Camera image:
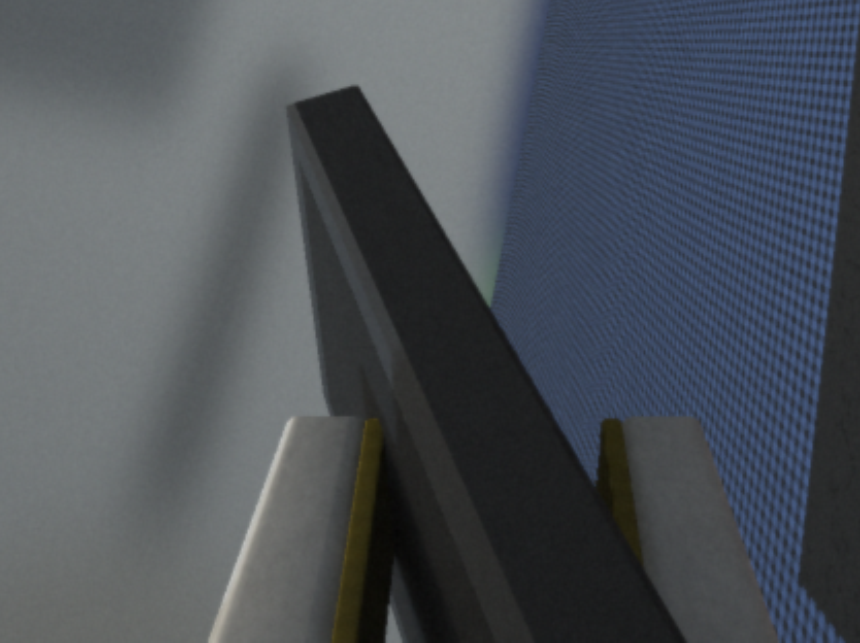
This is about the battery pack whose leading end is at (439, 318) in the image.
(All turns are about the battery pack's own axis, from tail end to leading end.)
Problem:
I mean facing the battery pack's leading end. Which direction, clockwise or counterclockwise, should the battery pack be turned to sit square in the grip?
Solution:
clockwise
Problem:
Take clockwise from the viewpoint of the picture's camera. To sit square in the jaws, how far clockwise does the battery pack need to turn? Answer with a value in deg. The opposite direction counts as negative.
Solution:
27.7
